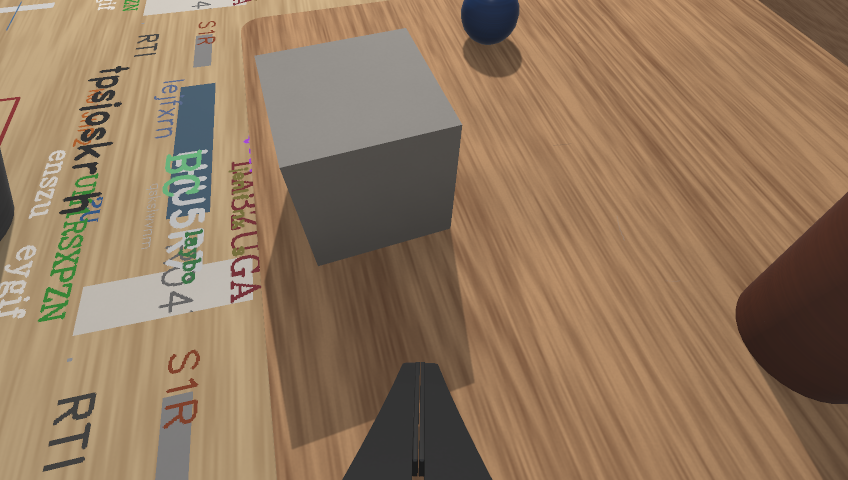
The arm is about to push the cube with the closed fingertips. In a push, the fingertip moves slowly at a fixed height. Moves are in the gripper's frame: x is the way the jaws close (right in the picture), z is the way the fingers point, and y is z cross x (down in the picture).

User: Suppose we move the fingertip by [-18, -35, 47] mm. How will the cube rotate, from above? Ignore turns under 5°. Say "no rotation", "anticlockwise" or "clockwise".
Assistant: no rotation

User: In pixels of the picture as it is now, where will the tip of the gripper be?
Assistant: [374, 208]

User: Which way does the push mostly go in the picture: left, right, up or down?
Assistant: up

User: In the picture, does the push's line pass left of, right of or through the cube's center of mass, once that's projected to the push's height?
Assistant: Through it
